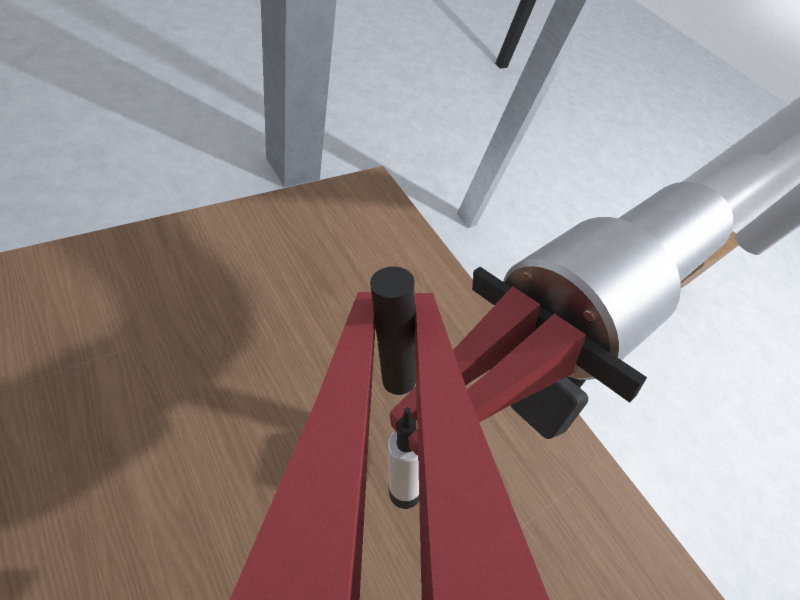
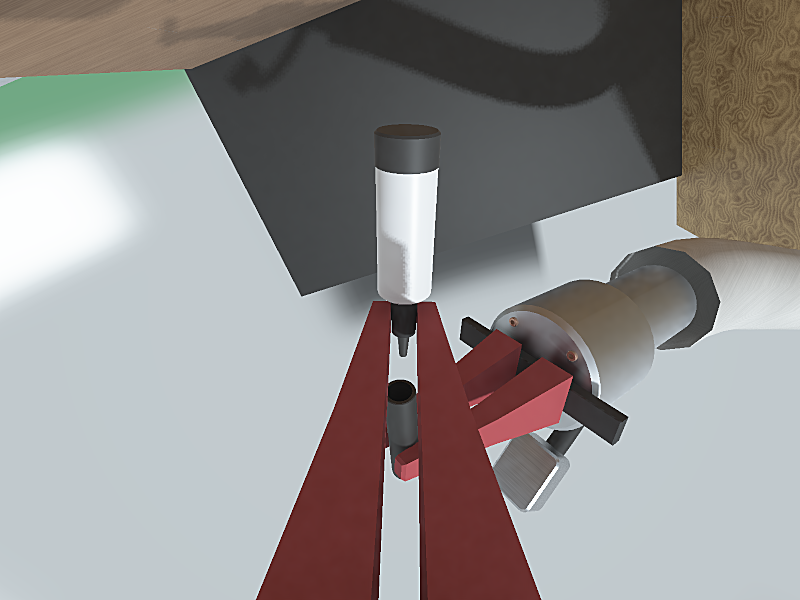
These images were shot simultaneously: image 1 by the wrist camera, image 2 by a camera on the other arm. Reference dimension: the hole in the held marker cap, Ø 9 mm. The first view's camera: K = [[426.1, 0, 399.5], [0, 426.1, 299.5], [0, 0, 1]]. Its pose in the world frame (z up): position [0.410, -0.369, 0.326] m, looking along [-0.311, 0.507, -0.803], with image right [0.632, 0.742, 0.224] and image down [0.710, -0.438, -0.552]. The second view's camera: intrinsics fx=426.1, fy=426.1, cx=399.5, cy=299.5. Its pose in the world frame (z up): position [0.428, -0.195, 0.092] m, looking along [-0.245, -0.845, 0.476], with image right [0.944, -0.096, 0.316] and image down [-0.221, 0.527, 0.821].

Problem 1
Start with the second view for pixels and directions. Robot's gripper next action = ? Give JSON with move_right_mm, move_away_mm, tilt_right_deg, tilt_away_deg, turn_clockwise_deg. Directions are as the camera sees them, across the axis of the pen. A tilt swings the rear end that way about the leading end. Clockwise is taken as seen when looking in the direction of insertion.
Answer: {"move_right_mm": 1.0, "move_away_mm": -3.3, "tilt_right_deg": -4, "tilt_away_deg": -6, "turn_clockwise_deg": 0}
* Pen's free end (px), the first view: (407, 409)
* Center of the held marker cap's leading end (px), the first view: (399, 380)
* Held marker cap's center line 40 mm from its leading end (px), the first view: (393, 303)
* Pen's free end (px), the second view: (403, 354)
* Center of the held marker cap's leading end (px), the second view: (399, 391)
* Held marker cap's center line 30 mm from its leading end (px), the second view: (403, 441)
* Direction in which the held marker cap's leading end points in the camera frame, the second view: [-0.05, -0.79, -0.61]
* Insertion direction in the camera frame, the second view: [0.01, -0.85, -0.53]
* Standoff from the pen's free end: 19.4 mm
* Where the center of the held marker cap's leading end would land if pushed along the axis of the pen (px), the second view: (400, 348)
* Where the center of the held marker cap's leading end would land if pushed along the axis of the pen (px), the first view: (399, 412)
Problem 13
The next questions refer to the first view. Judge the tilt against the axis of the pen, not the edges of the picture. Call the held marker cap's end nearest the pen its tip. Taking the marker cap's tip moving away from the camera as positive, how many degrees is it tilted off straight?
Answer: 6°
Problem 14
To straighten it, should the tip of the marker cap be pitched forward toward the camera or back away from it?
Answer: The tip should be pitched forward toward the camera.
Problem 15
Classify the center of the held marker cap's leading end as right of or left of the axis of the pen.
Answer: Left
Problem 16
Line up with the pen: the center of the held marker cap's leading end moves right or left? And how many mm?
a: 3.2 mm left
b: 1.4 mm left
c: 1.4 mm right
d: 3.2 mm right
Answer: d
